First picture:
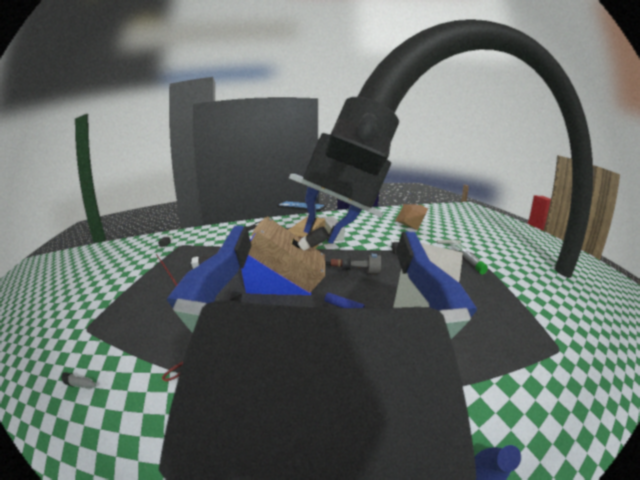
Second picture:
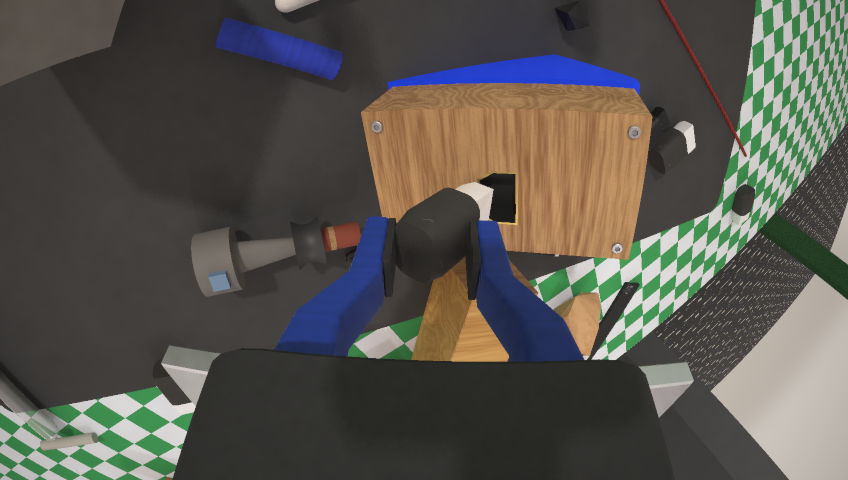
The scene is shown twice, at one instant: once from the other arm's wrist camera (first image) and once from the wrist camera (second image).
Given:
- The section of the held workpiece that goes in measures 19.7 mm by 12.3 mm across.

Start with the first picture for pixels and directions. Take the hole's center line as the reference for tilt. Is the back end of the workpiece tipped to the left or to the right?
right

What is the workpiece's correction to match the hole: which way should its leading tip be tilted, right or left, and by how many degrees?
Right, 21.1 degrees

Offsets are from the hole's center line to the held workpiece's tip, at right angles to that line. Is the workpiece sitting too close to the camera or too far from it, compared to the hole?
Too far

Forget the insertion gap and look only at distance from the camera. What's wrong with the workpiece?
Too far from the camera.

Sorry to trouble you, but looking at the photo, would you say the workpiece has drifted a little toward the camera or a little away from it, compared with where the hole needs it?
away

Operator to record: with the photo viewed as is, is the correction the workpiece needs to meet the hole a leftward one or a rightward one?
Leftward

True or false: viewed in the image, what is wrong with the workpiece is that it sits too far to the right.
True

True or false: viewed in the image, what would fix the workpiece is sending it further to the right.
False

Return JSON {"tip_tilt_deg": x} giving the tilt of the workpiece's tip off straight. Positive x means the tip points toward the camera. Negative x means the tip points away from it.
{"tip_tilt_deg": -2.9}

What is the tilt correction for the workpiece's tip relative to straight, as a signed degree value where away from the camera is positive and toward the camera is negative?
-2.9°

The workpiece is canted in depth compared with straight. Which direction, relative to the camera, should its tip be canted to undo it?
Toward the camera

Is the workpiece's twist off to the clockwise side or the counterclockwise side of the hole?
clockwise
